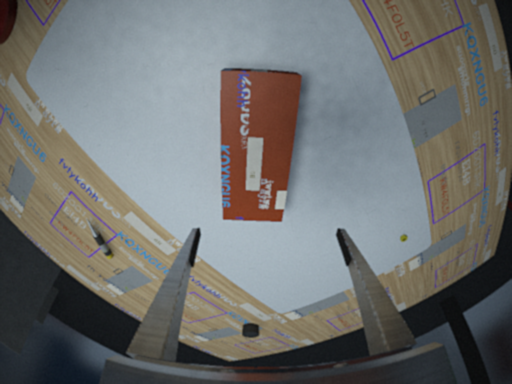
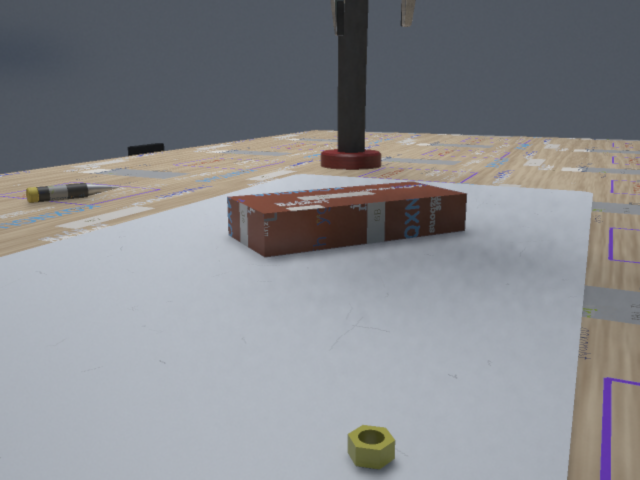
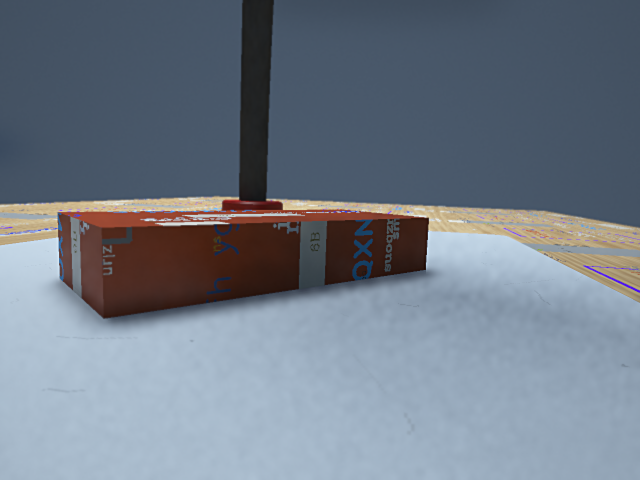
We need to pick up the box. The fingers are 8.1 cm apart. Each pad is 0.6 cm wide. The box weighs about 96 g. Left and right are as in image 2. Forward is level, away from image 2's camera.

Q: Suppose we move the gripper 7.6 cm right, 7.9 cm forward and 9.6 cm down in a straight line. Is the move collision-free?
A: Yes
